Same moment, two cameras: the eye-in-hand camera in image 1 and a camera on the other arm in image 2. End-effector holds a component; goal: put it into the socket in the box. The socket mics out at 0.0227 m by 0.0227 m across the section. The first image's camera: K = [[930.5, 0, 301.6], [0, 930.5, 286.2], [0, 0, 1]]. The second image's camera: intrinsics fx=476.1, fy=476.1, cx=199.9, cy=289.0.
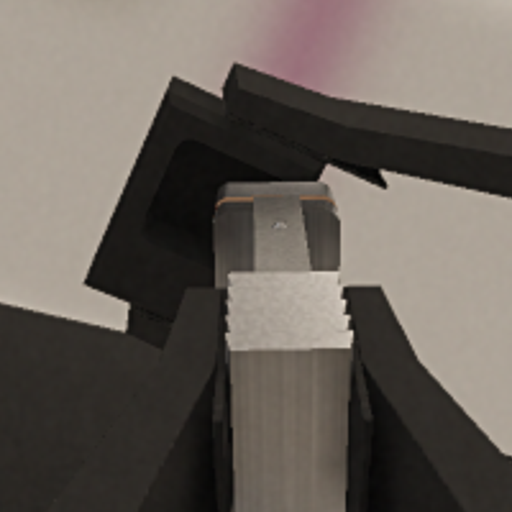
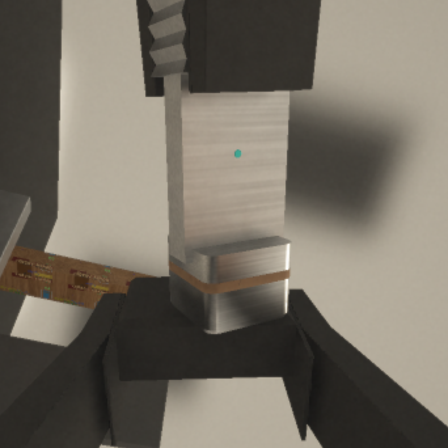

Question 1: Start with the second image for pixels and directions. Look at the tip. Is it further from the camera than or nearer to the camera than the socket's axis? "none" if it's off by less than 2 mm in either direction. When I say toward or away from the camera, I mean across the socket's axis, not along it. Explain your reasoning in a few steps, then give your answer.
The second image: tip at x=227, y=309, socket at x=220, y=294
The first image: tip at x=275, y=235, socket at x=213, y=210
Let g be the gap along the axis, d the offset away from the second image's camera, and s the offset to the right in the second image
s ≈ 1.8 mm
In the second image it looks -3.7 mm out along the axis: 0.93 g + 0.37 d = -3.7
In the first image it looks 12.5 mm across the axis (right is positive): -0.92 d + 0.38 s = 12.5
Solving: g = 1.1 mm, d = -12.8 mm
=> nearer
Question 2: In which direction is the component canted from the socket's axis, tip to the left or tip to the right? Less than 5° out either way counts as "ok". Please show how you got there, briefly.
Tip at x=227, y=309
30 mm back along its center line: x=227, y=184
If it were straight, that would be at x=227, y=184
The difference has a component of 0.0 px to the right
At about 4.56 px/mm, that's 0.0 / 4.56 = 0.0 mm
Its tail end leans asin(0.0 / 30) = 0° that way
=> ok
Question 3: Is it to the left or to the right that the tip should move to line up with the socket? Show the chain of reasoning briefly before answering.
Tip at x=227, y=309, socket at x=220, y=294
Gap along the axis ≈ 1.1 mm
Pushed straight in, it lands at x=227, y=313
Its miss has a component of 7.0 px to the right
Scale that way ≈ 3.91 px/mm
Offset = 7.0 / 3.91 = 1.8 mm
=> left
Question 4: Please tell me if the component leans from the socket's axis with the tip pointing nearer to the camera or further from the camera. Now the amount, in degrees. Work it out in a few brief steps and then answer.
Tip at x=227, y=309
30 mm back along its center line: x=227, y=184
If it were straight, that would be at x=227, y=184
The difference has a component of 0.0 px further from the camera
At about 0.7 px/mm, that's 0.0 / 0.7 = 0.0 mm
Its tail end leans asin(0.0 / 30) = 0° that way
=> 0°
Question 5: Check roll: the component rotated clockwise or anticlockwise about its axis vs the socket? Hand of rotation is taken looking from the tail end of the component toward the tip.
anticlockwise
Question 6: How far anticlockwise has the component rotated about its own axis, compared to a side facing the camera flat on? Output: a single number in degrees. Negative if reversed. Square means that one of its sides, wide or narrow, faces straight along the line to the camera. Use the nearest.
30
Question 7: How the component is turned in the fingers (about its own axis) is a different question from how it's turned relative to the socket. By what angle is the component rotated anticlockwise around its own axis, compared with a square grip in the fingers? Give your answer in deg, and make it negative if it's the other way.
0
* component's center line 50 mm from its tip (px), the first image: x=284, y=355
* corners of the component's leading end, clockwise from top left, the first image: x=219, y=184, x=329, y=182, x=327, y=283, x=222, y=285
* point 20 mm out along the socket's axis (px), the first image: x=209, y=248
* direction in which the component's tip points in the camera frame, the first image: [-0.05, -0.40, 0.91]
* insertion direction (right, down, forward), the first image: [-0.05, -0.40, 0.91]
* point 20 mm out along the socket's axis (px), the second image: x=220, y=220
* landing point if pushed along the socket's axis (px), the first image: x=274, y=233
